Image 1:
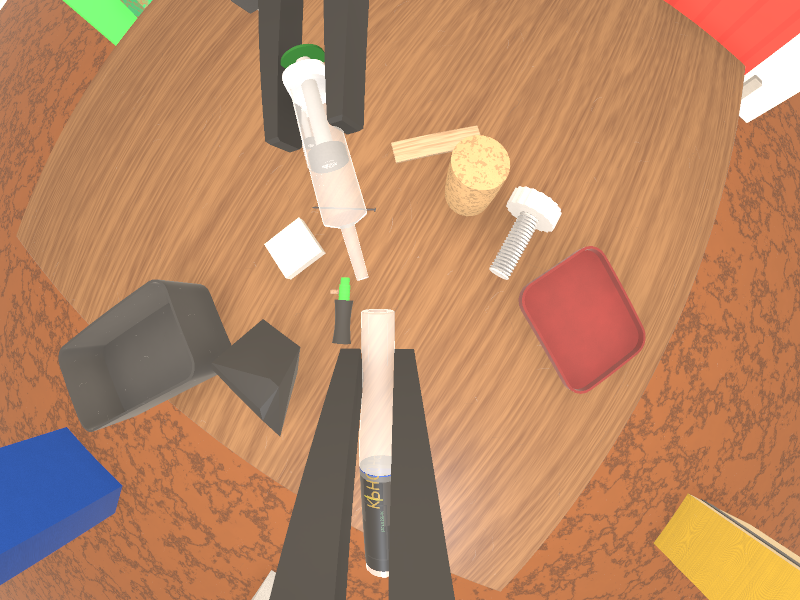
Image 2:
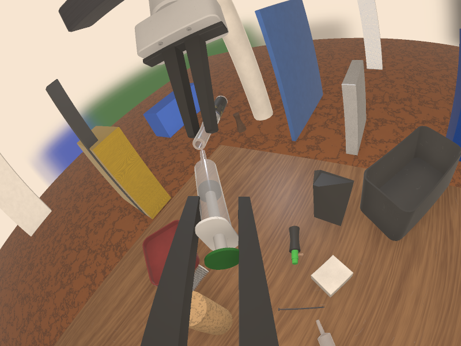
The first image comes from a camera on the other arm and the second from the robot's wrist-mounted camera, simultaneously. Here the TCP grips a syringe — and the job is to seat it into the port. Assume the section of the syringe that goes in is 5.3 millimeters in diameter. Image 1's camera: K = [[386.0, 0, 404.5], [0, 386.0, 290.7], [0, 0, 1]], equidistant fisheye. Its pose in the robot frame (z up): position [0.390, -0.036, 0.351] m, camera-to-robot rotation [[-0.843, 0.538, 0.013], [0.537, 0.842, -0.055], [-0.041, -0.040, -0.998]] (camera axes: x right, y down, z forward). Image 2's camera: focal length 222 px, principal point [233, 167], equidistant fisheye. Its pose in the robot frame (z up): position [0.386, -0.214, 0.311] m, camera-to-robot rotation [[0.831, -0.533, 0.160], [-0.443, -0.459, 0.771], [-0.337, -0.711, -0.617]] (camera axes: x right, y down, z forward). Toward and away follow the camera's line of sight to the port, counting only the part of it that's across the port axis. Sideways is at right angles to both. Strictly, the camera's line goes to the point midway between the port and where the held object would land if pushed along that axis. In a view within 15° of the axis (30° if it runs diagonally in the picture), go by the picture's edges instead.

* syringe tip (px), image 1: [362, 278]
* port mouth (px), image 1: [377, 310]
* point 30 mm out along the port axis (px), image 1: [377, 225]
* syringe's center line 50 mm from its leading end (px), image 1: [327, 155]
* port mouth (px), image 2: [198, 144]
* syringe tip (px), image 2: [202, 151]
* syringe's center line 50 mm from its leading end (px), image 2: [209, 192]
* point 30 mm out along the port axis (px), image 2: [189, 163]
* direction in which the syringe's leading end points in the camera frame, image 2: [-0.21, -0.59, 0.78]
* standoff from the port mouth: 11.2 mm
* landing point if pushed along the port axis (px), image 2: [205, 145]
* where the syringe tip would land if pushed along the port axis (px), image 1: [363, 309]

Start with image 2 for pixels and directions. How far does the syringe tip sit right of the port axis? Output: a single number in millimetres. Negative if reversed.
+5.5

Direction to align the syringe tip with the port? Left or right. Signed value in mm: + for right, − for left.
-5.5

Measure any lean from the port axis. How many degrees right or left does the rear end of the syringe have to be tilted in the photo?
18° left.

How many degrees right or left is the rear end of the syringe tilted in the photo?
18° right.

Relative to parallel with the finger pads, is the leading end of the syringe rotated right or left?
left
